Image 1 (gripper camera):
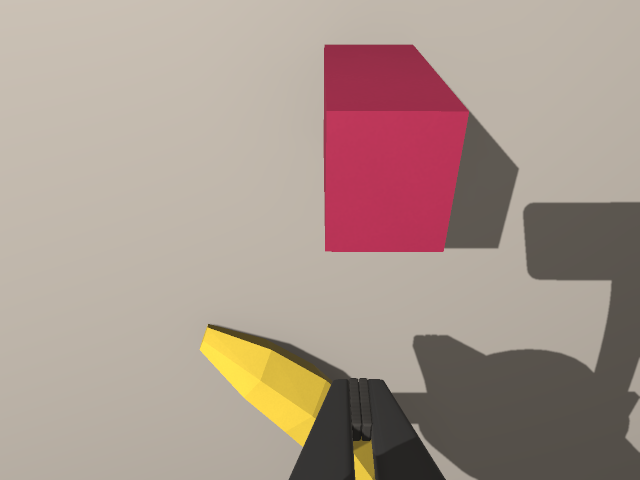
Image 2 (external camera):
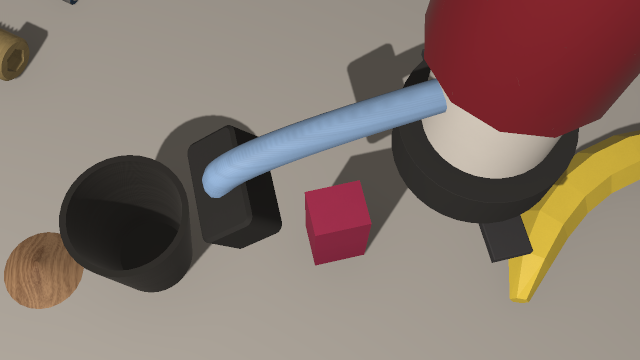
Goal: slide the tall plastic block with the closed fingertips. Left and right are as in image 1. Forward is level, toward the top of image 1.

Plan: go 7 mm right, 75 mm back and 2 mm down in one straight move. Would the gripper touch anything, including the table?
No
